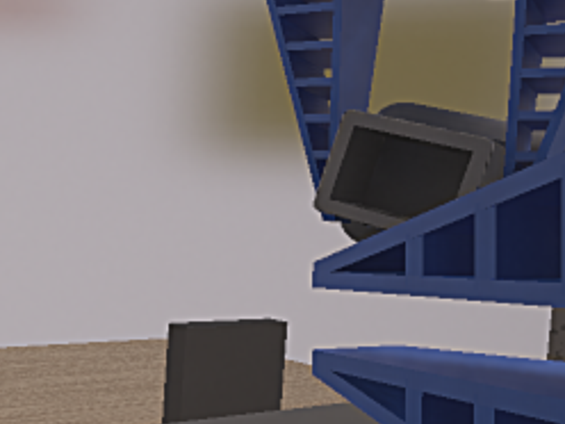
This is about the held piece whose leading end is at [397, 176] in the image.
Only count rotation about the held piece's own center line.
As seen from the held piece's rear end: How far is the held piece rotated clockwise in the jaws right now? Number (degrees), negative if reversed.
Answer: -13.4
